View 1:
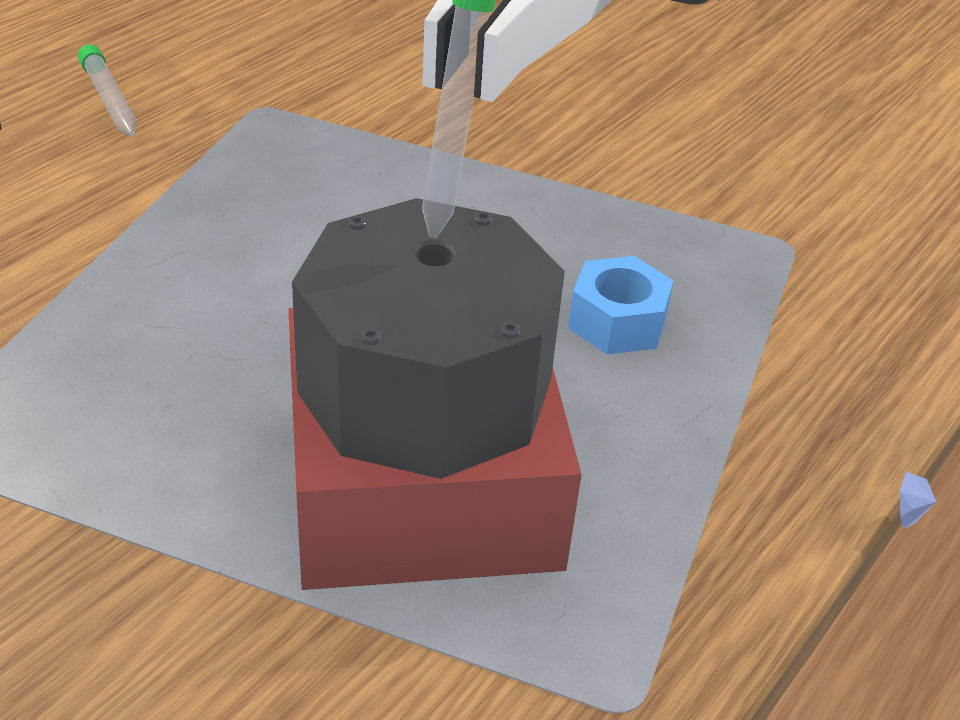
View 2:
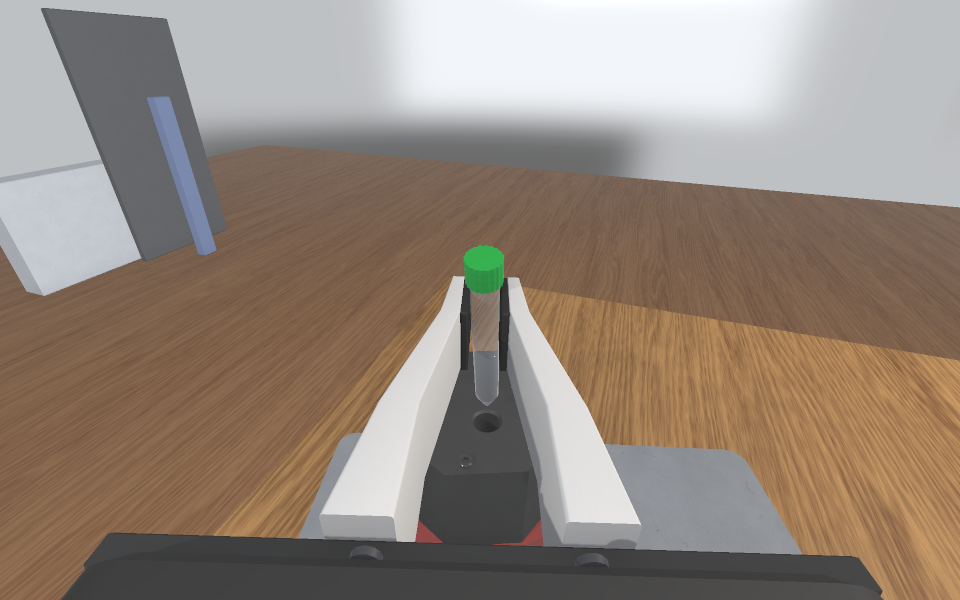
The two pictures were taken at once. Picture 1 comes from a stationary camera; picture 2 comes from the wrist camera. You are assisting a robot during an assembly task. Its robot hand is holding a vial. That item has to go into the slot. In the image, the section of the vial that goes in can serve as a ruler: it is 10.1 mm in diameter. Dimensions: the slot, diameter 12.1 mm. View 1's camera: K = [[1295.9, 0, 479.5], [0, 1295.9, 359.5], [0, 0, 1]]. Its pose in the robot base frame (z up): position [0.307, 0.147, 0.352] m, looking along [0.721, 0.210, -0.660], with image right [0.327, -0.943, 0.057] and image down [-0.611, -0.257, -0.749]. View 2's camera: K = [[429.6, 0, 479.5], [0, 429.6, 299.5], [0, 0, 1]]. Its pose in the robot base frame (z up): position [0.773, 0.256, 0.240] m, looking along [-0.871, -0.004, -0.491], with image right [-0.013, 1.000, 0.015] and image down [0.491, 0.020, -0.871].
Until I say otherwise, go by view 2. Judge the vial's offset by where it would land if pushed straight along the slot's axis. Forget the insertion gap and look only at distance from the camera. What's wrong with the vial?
Too far from the camera.

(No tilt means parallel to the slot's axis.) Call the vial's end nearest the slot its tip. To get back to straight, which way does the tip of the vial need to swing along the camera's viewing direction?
Toward the camera
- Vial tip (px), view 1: (433, 236)
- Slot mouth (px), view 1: (434, 252)
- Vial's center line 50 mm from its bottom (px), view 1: (459, 86)
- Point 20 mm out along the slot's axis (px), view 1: (436, 202)
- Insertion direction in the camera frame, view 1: [-0.06, 0.75, 0.66]
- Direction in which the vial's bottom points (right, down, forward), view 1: [-0.18, 0.87, 0.45]
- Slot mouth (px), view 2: (486, 420)
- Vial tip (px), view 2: (487, 403)
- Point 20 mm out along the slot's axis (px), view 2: (488, 386)
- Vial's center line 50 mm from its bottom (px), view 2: (485, 329)
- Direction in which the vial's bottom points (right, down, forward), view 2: [0.02, 0.71, 0.70]
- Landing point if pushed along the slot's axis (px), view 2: (486, 416)
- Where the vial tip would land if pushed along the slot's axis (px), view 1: (432, 257)
